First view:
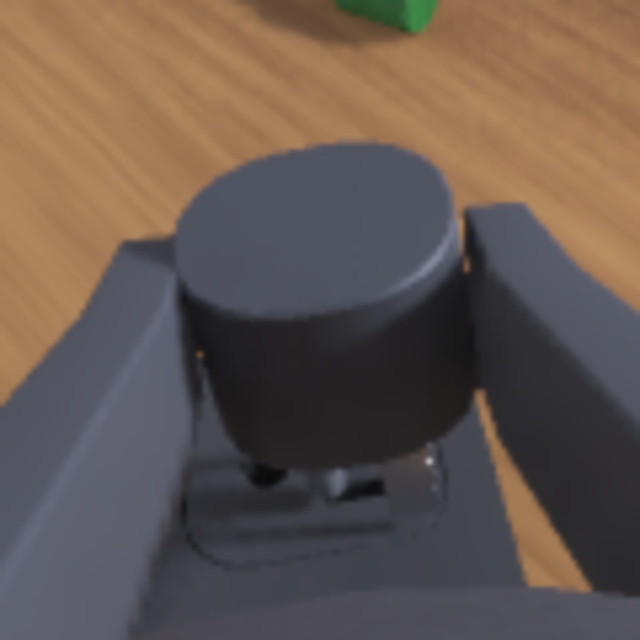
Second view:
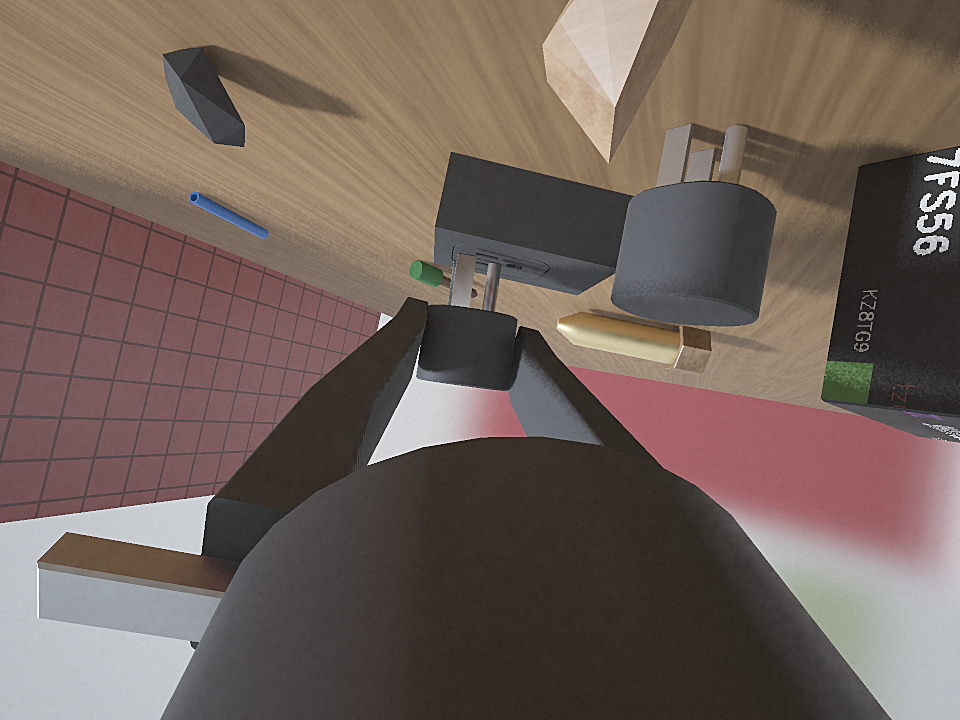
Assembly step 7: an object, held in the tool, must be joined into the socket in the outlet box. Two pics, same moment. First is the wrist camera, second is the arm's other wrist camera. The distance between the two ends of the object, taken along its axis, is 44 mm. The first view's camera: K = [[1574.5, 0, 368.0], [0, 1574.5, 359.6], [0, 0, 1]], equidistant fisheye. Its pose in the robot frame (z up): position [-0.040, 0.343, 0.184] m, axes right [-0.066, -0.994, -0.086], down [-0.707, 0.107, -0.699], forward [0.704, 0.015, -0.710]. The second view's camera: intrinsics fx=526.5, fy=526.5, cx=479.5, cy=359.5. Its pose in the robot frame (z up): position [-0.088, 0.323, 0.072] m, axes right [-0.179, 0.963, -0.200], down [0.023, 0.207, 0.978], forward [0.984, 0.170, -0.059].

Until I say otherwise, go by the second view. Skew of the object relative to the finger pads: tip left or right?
Left
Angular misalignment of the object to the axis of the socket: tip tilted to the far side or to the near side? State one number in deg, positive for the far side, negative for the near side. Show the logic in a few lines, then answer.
If it were straight, the object would be seen about 76° from end-on
It's seen about 78° from end-on
Its back end leans 78 - 76 = 2° to the far side, so its tip points to the near side
Answer: -2
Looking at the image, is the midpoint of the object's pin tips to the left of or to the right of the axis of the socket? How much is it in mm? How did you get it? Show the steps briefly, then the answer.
Tip at (479, 260), socket at (499, 263)
Gap along the axis ≈ 2.4 mm
Pushed straight in, it lands at (480, 254)
Its miss has a component of 20.3 px left
Scale that way ≈ 2.77 px/mm
Offset = 20.3 / 2.77 = 7.3 mm
Answer: 7.3 mm left
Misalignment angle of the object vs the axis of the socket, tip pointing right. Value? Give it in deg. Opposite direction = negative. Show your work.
Tip at (479, 260)
30 mm back along its center line: (467, 344)
If it were straight, that would be at (461, 343)
The difference has a component of 5.6 px right
At about 2.85 px/mm, that's 5.6 / 2.85 = 2.0 mm
Its back end leans asin(2.0 / 30) = 4° that way, so its tip points left
Answer: -4
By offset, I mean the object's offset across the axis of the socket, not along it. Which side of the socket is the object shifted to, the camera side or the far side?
The camera side, 7.8 mm.
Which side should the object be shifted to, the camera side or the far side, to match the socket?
The far side, 7.8 mm.
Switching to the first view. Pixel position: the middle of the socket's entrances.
(308, 461)
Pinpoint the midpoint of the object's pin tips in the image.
(371, 480)
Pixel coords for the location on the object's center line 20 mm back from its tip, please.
(346, 374)
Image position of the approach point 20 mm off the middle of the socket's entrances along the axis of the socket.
(290, 357)
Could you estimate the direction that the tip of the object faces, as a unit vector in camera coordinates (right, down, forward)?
[0.16, 0.71, 0.69]
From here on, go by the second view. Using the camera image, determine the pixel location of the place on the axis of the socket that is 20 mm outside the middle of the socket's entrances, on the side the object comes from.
(488, 316)
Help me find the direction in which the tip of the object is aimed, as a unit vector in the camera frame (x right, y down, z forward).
[0.14, -0.99, 0.03]
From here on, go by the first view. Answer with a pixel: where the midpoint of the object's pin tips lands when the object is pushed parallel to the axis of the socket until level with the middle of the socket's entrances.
(373, 492)
